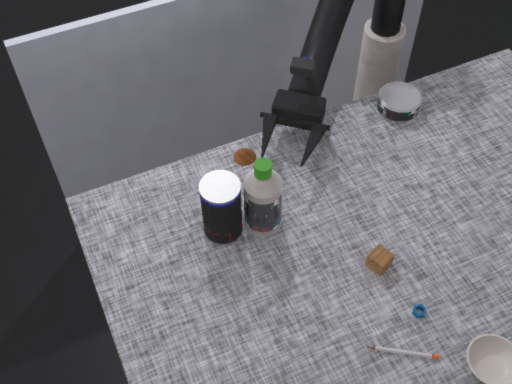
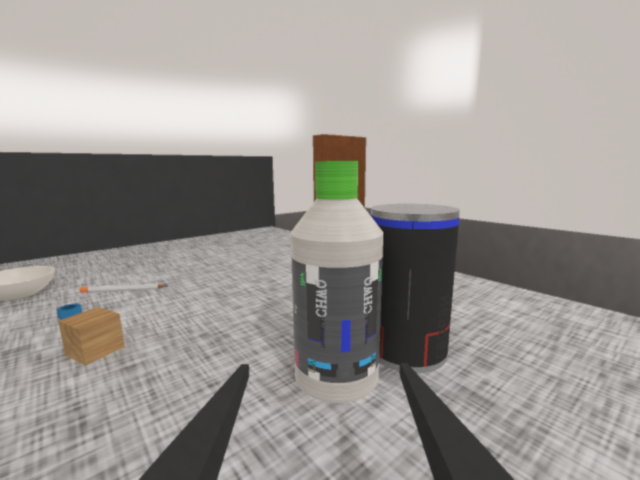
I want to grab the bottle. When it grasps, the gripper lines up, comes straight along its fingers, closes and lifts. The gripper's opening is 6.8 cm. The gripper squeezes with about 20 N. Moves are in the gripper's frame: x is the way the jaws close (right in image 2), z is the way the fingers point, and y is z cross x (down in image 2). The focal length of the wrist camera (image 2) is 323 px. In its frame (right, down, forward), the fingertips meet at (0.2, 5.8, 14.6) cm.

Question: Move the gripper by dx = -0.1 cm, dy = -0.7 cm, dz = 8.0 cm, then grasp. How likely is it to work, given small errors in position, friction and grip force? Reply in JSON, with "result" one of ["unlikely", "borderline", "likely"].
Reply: {"result": "unlikely"}

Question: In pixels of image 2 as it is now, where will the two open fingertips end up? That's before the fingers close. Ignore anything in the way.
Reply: (272, 290) and (371, 289)

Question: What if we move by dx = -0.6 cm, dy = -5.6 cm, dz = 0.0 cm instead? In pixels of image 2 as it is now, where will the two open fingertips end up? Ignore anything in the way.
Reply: (228, 249) and (391, 248)

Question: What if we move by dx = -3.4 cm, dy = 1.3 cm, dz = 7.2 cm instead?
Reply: (224, 321) and (324, 320)
